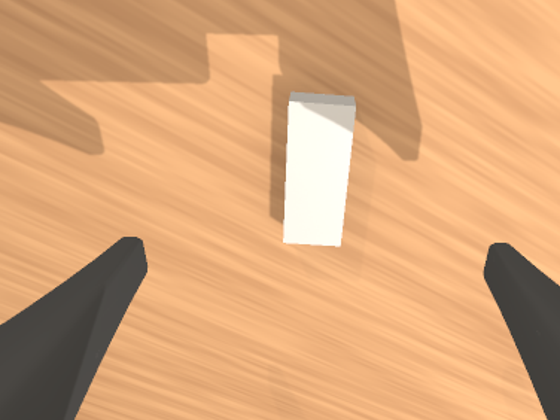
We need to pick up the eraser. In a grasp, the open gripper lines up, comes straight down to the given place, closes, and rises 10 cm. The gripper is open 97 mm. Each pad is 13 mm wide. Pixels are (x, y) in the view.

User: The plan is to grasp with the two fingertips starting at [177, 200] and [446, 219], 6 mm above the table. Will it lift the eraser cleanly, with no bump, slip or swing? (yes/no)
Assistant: yes
